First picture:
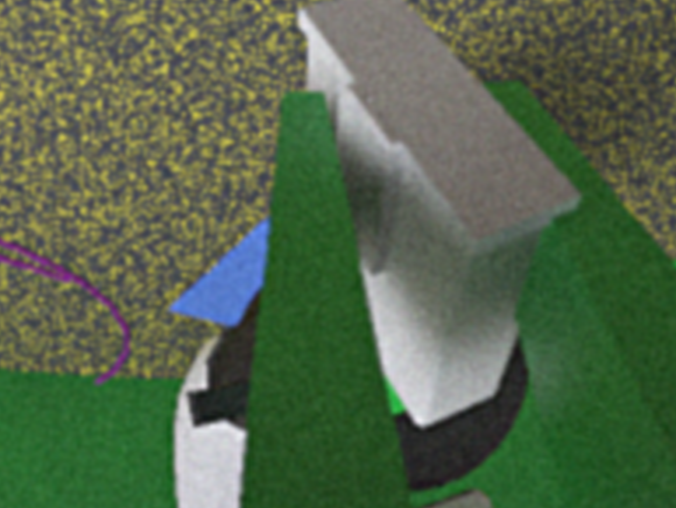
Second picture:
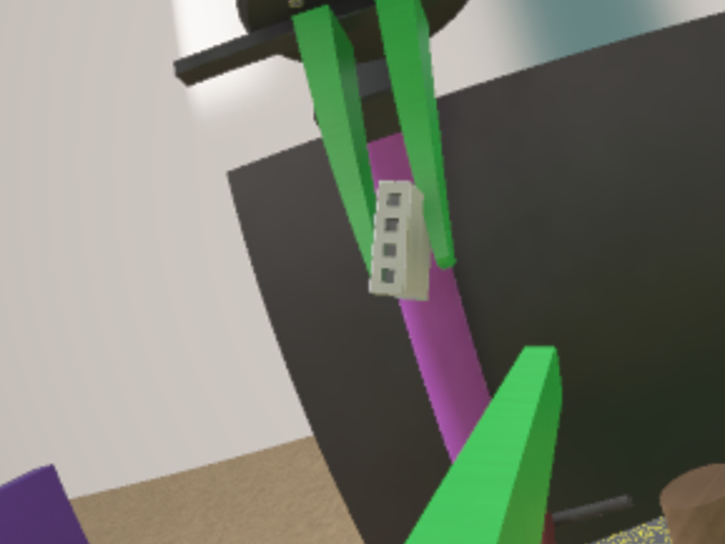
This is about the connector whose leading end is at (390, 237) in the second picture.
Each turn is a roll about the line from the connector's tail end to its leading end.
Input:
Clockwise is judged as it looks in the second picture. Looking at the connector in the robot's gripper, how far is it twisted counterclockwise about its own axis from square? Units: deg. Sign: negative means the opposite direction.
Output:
-20
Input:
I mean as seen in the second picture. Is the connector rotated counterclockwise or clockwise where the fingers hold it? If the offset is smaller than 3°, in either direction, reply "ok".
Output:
Clockwise
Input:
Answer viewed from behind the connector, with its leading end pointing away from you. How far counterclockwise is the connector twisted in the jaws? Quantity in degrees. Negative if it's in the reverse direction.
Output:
20
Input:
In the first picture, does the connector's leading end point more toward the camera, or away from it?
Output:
Away
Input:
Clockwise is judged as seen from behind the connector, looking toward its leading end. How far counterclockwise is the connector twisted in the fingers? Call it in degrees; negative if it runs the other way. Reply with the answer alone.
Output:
20
